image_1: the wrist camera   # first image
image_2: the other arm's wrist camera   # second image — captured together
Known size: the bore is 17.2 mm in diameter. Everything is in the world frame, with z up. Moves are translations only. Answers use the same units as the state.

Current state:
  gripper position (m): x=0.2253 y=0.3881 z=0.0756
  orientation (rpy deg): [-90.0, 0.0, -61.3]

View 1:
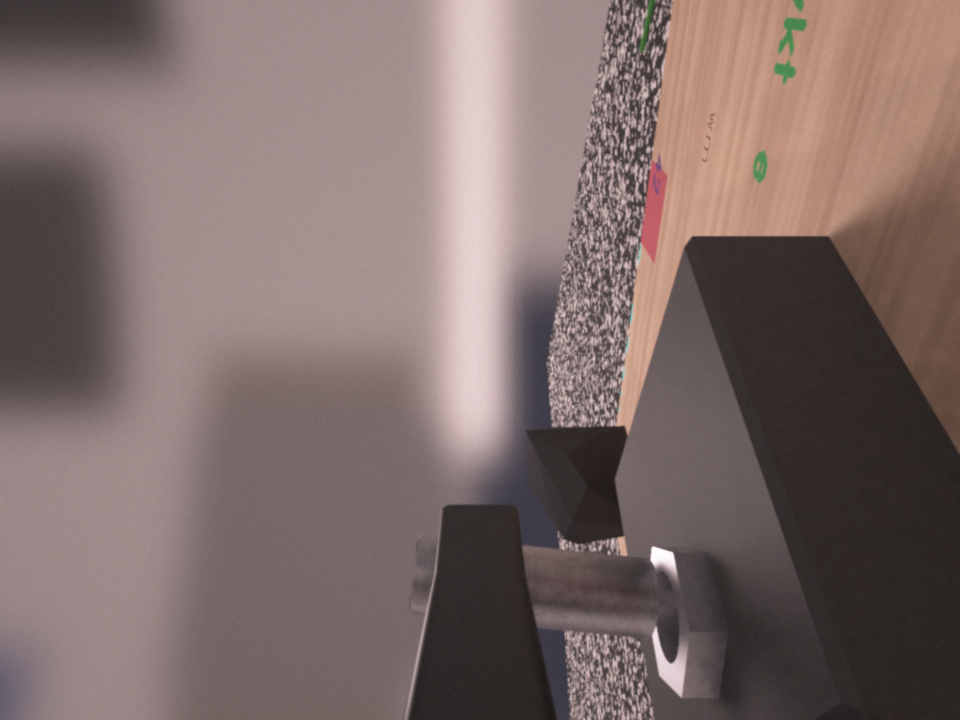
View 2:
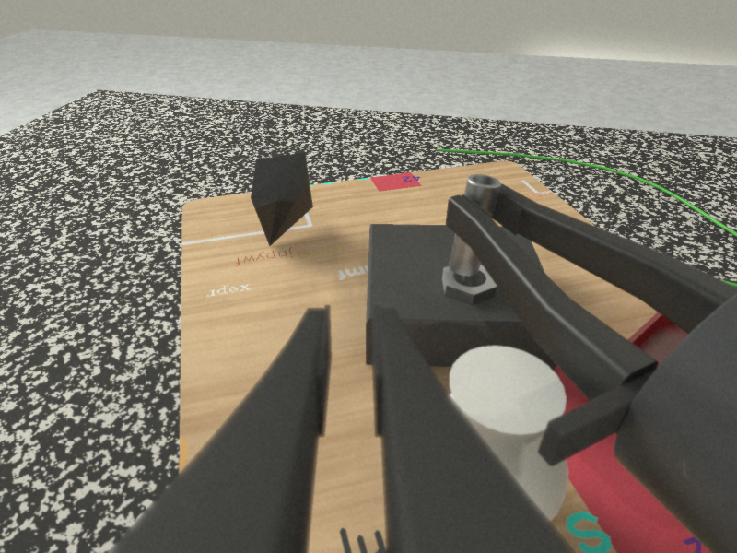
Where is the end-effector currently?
x=0.2253 y=0.3881 z=0.0756
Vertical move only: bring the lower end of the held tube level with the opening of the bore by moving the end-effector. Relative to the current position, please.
x=0.0000 y=0.0000 z=-0.0024
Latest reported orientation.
[-90.0, 0.0, -61.3]
